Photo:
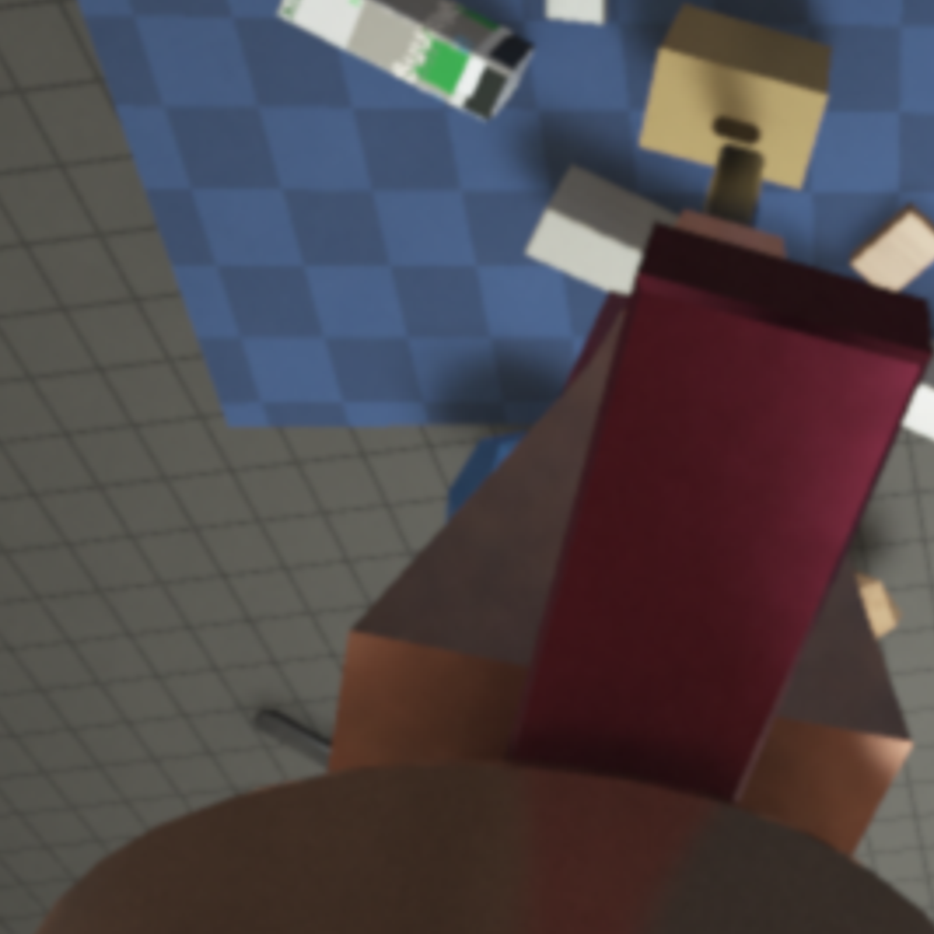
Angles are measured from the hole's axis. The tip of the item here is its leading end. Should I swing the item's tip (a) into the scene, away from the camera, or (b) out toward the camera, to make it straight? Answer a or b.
b
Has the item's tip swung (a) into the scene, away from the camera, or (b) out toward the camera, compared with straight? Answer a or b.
a
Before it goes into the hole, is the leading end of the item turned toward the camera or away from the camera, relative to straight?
away
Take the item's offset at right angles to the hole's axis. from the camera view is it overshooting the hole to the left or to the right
to the right
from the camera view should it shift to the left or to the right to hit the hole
to the left
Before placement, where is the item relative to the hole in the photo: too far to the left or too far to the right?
It's too far to the right.
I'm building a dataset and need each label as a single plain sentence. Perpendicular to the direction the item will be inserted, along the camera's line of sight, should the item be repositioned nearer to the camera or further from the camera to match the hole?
It should be repositioned nearer to the camera.
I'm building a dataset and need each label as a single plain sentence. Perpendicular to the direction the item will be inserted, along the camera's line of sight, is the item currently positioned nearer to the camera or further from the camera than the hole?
It is positioned further from the camera.
